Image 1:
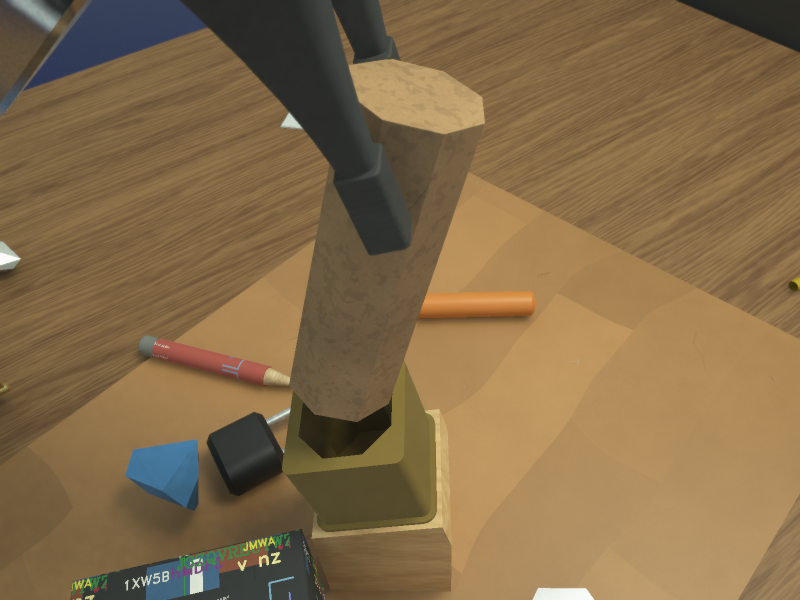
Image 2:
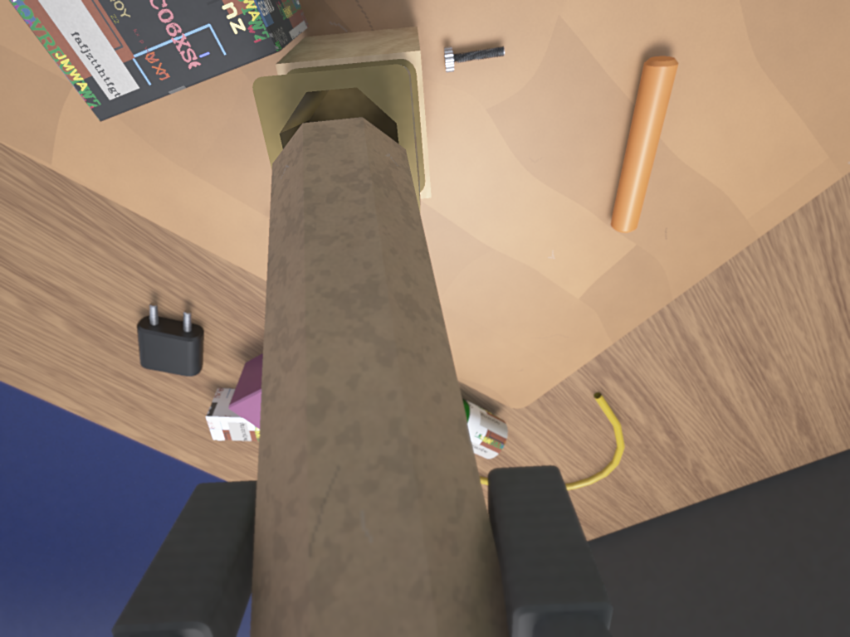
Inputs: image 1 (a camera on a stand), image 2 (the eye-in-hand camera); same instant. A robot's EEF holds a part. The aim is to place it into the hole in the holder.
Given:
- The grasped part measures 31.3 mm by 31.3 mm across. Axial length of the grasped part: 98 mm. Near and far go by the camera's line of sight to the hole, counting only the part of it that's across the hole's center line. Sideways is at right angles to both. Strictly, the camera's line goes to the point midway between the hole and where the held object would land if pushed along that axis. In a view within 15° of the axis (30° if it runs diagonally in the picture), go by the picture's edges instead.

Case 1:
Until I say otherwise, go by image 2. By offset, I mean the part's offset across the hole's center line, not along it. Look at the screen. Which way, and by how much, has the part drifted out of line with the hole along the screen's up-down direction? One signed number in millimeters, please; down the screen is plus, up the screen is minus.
+3.4 mm
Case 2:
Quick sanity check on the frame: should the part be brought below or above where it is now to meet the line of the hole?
Above
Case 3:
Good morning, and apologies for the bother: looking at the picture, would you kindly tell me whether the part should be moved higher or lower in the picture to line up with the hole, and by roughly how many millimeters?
Higher, by 3.4 mm
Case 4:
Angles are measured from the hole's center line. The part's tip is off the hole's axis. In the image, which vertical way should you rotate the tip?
Down
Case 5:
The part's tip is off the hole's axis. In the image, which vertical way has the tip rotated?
Up
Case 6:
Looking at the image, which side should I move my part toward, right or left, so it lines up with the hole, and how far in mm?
Left, 2.6 mm
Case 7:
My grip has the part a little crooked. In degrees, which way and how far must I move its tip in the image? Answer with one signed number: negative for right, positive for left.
-8°
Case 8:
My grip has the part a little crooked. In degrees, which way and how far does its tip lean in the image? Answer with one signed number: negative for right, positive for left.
8°
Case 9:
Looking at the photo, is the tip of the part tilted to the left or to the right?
To the left.
